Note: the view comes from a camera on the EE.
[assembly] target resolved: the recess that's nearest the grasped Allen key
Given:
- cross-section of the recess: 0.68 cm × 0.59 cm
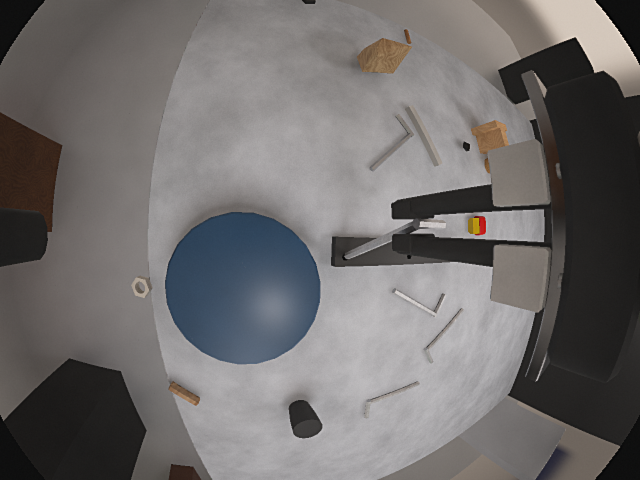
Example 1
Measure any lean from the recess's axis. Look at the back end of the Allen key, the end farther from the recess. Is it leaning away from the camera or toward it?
Away
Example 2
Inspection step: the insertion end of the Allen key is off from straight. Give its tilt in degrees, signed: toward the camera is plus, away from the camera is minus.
5°
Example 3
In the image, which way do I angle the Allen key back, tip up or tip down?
Tip up
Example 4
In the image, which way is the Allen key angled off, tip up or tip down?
Tip down
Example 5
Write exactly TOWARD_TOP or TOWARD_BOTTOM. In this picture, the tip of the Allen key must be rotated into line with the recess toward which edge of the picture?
TOWARD_TOP
